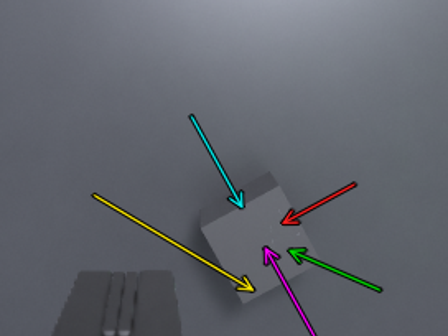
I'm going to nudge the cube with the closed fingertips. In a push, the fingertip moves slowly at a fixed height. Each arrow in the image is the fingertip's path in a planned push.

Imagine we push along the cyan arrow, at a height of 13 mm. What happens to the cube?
It slides along with almost no turn.
